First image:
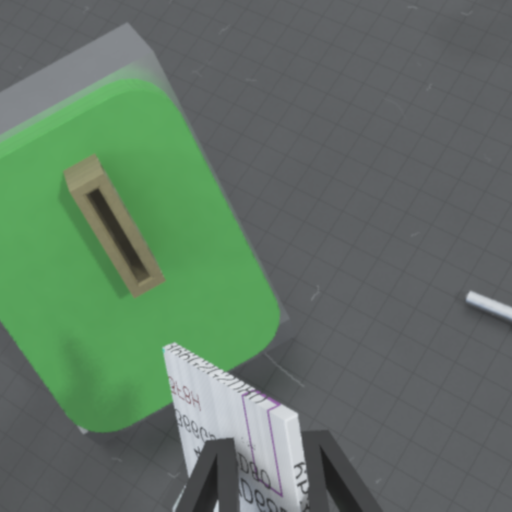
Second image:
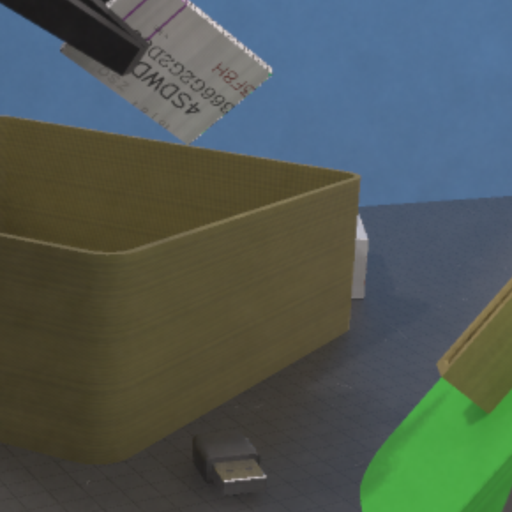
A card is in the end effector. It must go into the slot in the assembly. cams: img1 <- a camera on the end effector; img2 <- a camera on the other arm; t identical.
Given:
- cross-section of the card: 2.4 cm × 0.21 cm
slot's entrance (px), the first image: (119, 237)
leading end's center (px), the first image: (181, 413)
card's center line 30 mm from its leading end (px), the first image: (295, 492)
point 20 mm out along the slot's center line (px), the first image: (135, 276)
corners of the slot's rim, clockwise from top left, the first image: (86, 195), (98, 188), (151, 277), (139, 284)
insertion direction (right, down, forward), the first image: [-0.24, -0.40, 0.88]
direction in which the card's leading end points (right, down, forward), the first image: [-0.51, -0.20, 0.83]
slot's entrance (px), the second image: (484, 317)
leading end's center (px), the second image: (230, 107)
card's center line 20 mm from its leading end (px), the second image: (152, 48)
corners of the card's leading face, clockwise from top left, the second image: (188, 139), (272, 68), (273, 74), (188, 145)
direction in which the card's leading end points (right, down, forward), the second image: [0.62, 0.53, 0.58]
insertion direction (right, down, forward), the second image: [0.73, 0.62, 0.27]
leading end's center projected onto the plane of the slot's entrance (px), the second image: (484, 314)
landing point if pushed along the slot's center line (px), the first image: (113, 240)

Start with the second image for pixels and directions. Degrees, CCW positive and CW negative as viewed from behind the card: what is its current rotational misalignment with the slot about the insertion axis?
-19°

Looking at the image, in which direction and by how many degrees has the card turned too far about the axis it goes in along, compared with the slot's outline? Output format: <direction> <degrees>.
clockwise 19

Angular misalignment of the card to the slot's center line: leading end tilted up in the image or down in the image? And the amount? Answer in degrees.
up, 1 deg

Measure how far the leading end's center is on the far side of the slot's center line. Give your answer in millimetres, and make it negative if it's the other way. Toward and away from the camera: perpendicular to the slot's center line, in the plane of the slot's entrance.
1.3

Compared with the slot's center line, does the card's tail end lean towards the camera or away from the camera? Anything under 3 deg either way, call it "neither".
towards

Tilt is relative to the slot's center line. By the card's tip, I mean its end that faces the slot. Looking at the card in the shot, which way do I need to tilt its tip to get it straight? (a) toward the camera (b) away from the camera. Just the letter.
a

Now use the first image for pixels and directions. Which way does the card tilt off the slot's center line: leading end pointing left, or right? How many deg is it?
left, 19 deg

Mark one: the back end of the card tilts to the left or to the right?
right
